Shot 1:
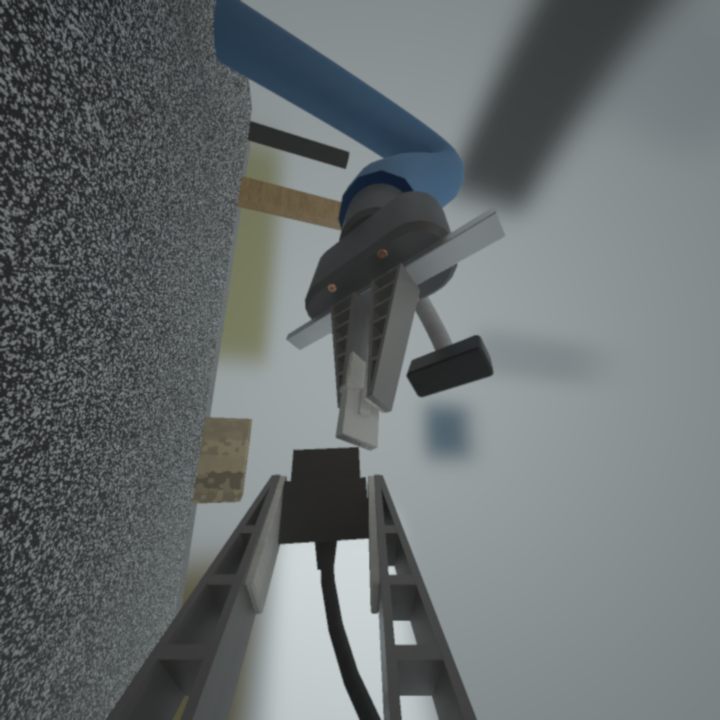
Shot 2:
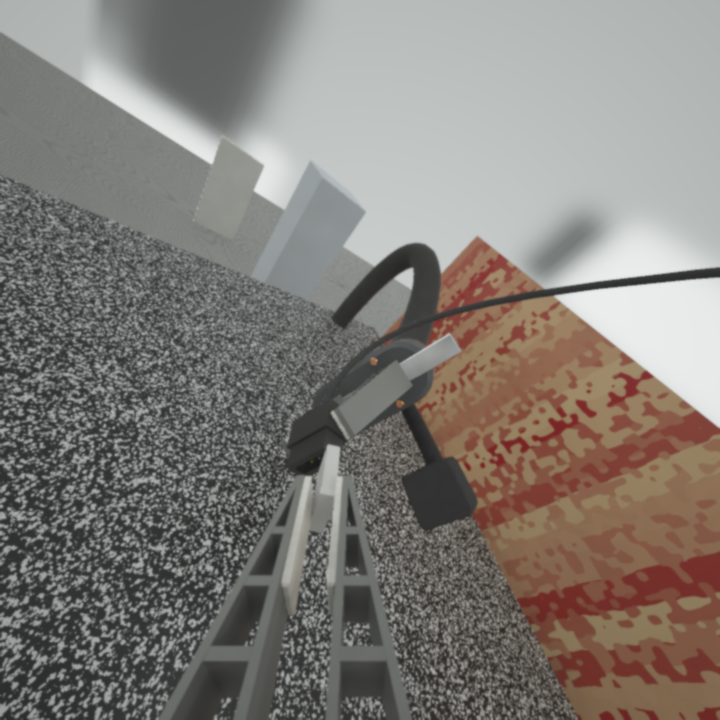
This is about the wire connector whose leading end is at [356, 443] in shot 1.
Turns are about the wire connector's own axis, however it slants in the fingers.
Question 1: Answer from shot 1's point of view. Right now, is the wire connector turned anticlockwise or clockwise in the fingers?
anticlockwise

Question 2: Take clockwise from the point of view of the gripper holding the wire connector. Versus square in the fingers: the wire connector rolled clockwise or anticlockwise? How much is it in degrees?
16.6 degrees clockwise

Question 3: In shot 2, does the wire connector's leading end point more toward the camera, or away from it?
away
